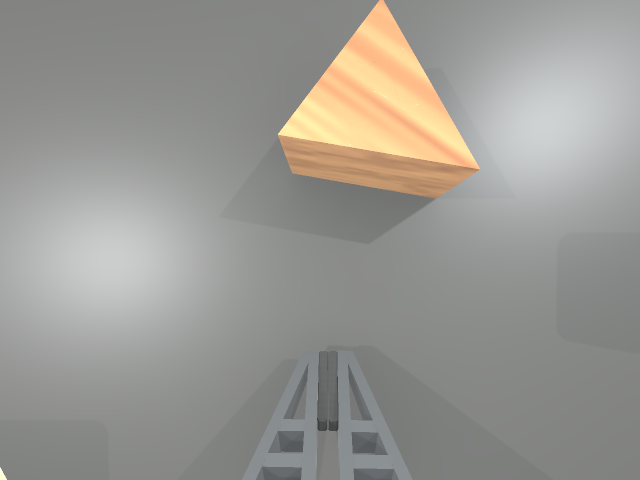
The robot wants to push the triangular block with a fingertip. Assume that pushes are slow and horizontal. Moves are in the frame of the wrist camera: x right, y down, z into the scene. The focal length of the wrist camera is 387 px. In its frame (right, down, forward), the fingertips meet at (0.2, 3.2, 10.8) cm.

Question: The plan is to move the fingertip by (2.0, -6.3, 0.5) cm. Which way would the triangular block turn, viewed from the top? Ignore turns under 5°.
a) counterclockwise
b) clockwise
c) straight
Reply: a
